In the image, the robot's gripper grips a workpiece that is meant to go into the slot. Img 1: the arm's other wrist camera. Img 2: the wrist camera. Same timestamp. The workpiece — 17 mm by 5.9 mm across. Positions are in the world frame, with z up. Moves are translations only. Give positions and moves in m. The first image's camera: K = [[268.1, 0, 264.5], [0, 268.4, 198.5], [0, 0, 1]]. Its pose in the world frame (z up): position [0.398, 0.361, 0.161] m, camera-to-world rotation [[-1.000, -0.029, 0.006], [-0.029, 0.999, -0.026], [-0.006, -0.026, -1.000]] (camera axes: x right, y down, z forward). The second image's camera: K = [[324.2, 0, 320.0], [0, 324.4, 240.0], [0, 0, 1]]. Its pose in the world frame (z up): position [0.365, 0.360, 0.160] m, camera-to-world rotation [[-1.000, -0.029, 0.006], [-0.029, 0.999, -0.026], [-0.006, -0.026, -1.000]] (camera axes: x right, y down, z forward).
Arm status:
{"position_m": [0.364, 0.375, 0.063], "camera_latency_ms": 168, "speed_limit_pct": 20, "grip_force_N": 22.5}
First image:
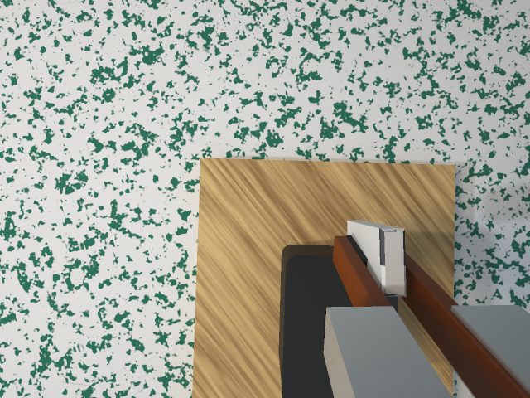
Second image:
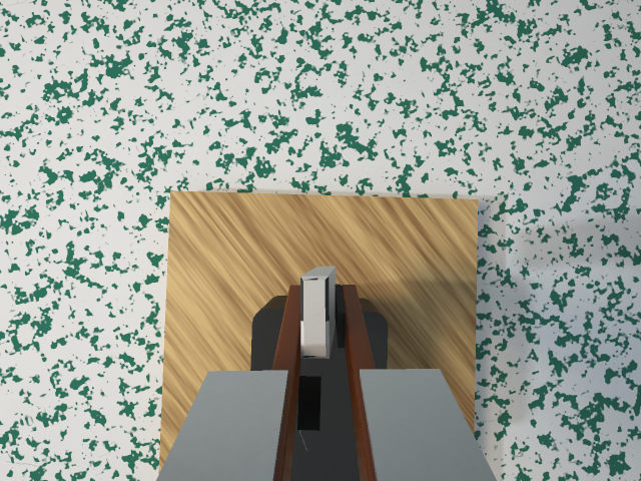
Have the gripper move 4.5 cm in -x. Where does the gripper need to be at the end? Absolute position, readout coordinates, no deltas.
[0.319, 0.375, 0.063]
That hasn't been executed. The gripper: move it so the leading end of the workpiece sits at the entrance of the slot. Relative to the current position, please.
[0.005, 0.041, -0.010]
